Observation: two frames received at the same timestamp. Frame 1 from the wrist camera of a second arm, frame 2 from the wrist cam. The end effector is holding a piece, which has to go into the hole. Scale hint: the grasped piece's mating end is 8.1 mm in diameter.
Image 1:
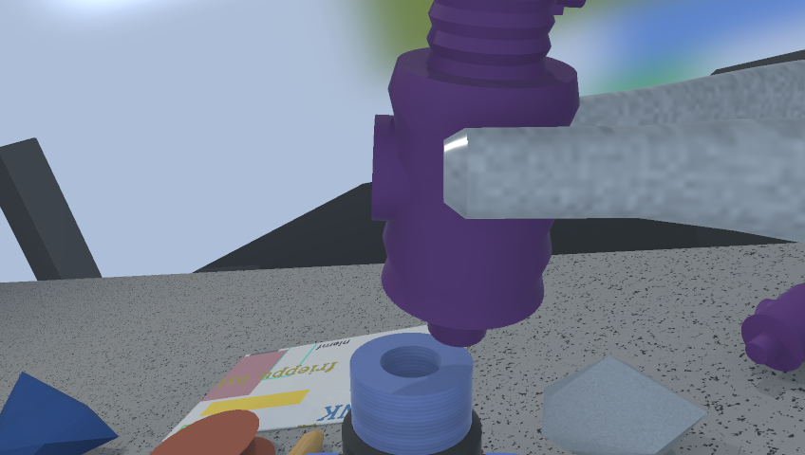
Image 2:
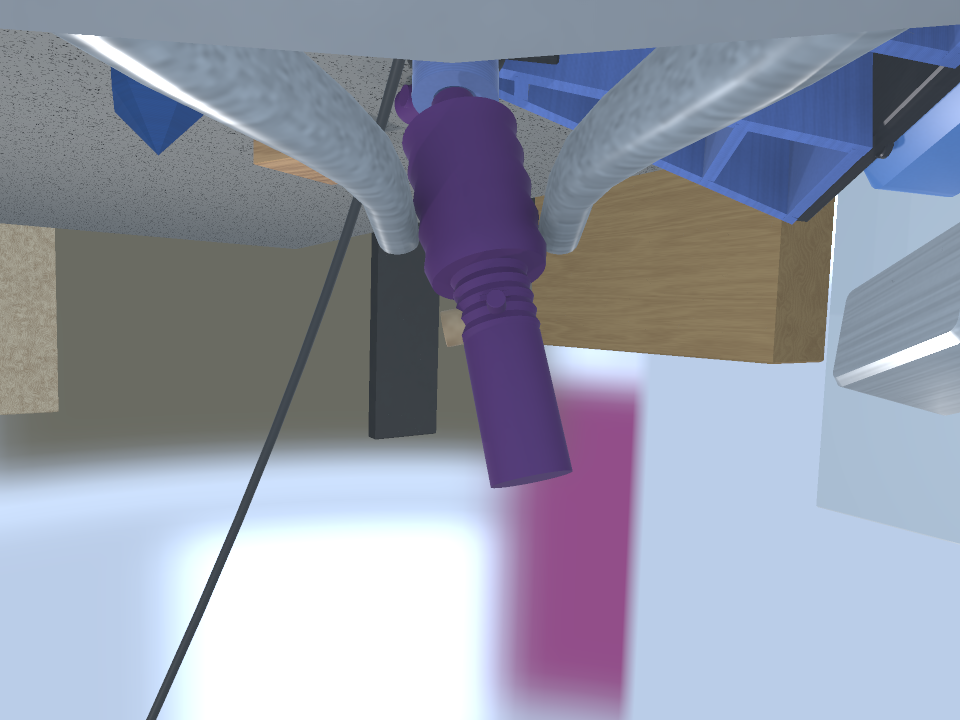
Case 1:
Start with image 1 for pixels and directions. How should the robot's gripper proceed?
Swing the piece's rear end 4° to the left and 11° further from the camera, pivoting on its leading end. Shift the piece 6.3 mm to the left. Then guide it straight in.
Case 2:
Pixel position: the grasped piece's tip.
[456, 329]
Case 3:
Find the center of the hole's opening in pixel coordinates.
[411, 361]
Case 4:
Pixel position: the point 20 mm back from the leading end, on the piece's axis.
[471, 197]
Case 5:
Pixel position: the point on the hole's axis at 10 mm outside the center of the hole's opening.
[411, 295]
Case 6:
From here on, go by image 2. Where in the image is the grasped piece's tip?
[452, 102]
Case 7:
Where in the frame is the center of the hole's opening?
[455, 100]
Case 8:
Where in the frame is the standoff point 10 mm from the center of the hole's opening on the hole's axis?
[454, 145]
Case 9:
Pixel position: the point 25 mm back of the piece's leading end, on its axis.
[477, 219]
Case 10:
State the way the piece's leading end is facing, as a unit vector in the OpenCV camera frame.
[-0.18, -0.94, 0.29]
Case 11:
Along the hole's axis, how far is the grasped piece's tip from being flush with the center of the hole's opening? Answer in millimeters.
4.9 mm
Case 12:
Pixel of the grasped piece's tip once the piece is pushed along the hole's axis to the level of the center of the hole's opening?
[452, 79]
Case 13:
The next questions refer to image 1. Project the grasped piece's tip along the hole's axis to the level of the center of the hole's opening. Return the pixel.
[456, 360]
